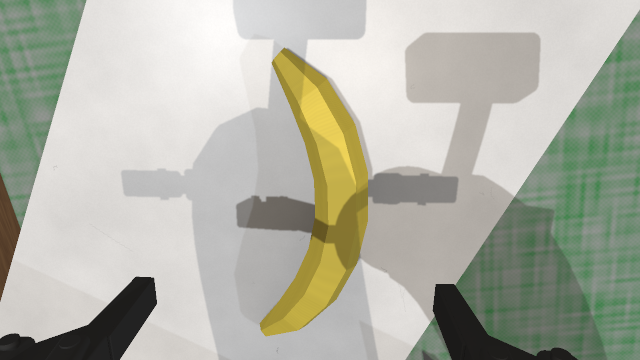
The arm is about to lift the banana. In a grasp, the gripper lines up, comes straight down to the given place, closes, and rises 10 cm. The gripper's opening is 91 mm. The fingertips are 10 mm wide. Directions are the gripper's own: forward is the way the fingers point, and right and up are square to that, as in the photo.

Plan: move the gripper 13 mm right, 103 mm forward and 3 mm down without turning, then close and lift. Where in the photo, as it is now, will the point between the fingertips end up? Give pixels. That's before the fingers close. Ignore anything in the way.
(332, 196)

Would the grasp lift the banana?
Yes.
